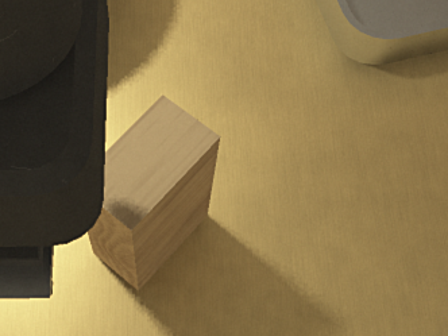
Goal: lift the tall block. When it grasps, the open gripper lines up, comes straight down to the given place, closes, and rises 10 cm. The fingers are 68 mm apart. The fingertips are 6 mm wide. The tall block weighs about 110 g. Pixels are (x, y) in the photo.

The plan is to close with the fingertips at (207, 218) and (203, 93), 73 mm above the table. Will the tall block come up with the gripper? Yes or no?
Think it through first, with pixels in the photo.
Way in: clear.
The fingers overlap it by 17 mm from their tips.
They meet a corner or a slope.
That's too steep for friction to hold.
Answer: No
